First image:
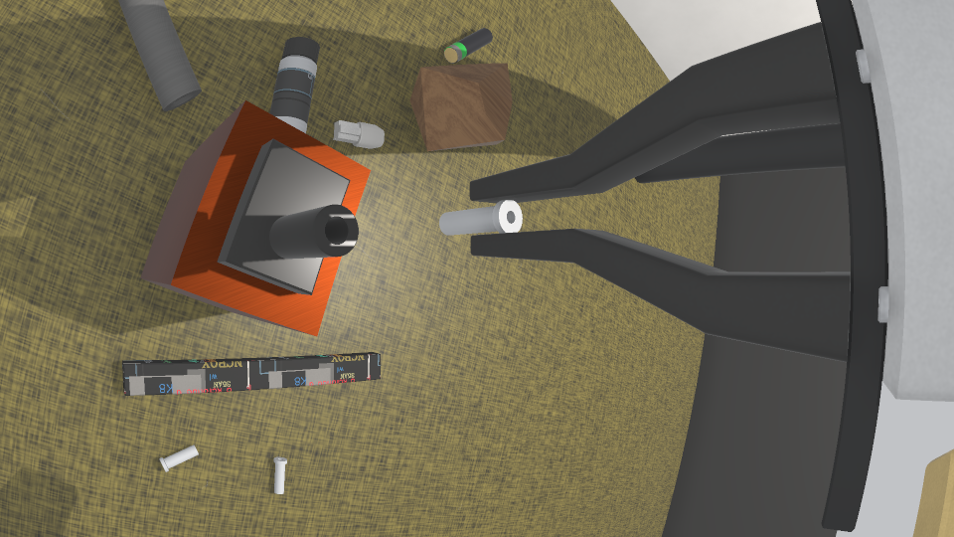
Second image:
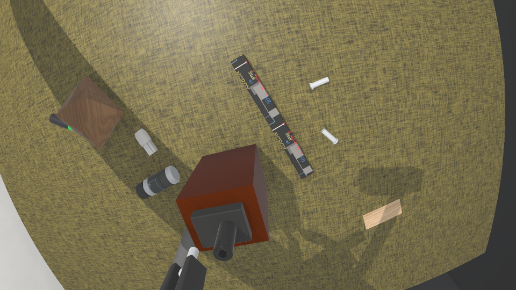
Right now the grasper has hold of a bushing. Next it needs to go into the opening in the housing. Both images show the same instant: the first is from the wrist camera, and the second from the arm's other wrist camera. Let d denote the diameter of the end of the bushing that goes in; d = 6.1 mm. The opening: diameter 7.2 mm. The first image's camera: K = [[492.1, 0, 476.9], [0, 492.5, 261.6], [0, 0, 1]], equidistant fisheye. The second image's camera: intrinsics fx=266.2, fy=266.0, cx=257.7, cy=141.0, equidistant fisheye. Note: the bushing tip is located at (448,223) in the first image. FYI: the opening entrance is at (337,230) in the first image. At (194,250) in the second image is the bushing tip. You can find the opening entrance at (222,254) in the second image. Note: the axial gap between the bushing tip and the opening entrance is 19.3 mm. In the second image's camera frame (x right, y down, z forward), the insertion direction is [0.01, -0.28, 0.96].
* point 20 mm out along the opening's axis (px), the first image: (377,225)
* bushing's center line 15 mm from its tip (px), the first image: (488,219)
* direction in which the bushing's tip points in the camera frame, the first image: [-0.70, 0.01, 0.71]
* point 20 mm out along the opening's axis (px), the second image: (218,273)
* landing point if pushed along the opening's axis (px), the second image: (200,232)
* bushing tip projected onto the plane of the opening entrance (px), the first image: (405,228)
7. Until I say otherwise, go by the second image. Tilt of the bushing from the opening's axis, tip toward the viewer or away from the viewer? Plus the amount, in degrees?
0°
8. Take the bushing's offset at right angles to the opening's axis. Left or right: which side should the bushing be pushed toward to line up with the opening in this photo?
right
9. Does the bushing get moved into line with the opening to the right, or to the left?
right
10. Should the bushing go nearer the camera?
No
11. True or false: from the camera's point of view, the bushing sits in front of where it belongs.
True
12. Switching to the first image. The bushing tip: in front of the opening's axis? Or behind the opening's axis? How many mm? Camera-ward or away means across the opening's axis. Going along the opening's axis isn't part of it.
22.7 mm behind
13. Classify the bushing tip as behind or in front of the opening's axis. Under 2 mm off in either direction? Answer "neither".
behind
